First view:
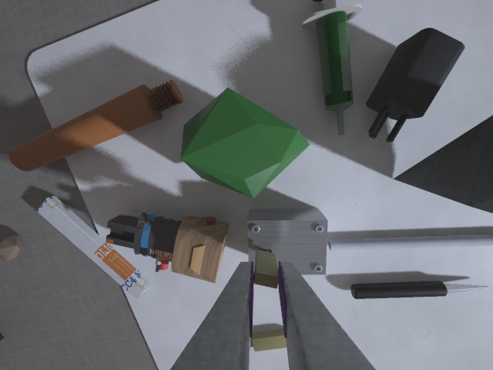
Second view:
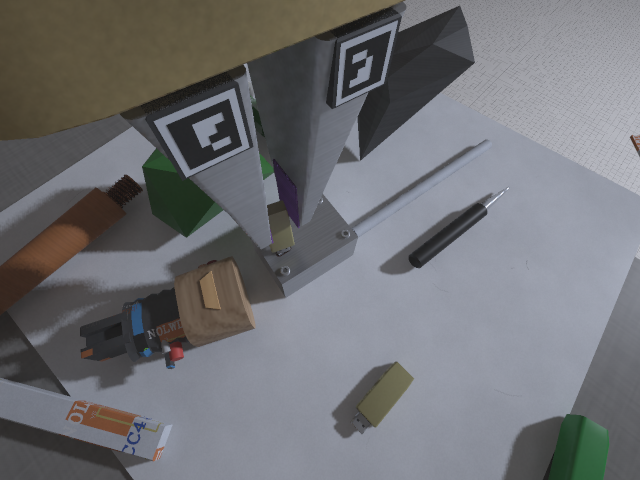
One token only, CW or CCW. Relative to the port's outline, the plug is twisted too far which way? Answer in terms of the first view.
CW
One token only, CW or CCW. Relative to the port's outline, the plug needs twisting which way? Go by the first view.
CCW
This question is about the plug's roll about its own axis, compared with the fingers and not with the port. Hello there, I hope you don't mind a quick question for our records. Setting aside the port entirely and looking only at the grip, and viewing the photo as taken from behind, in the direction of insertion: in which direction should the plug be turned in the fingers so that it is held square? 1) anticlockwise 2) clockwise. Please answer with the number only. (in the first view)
1
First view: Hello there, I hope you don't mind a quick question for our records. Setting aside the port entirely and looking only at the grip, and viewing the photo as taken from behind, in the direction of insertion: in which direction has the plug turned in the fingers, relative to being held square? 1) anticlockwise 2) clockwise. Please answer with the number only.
2
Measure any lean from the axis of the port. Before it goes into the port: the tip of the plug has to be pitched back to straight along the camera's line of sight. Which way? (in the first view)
Toward the lens
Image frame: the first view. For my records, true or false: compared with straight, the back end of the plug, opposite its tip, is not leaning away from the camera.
True
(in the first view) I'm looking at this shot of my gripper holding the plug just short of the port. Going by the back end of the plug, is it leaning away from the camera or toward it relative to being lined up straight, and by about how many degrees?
Toward the camera, 6°
